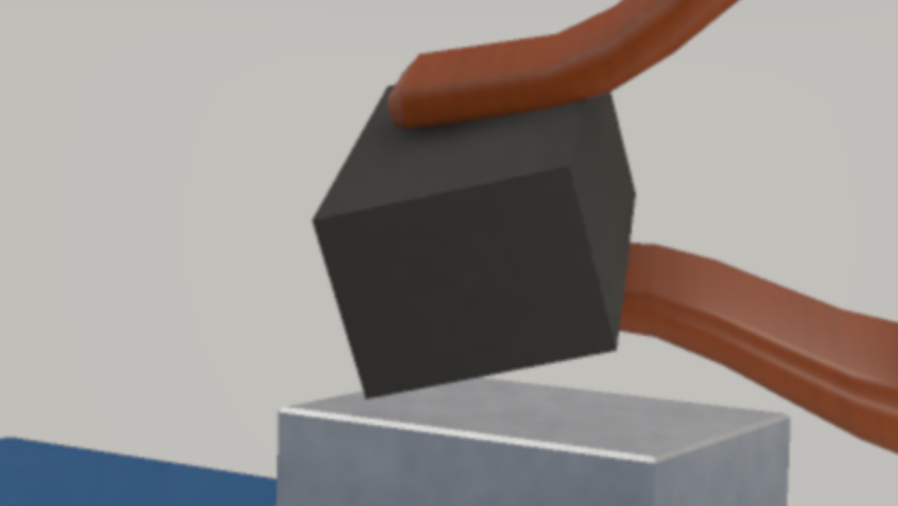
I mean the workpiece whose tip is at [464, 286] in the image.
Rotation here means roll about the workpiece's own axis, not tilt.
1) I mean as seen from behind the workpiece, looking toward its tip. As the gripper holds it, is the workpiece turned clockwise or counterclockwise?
Clockwise
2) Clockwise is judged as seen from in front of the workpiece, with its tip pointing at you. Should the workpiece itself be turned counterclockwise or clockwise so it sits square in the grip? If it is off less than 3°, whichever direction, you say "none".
Clockwise
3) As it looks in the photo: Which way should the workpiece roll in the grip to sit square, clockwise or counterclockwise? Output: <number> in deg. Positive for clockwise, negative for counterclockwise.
4
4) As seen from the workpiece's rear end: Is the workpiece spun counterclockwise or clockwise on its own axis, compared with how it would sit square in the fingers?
Clockwise
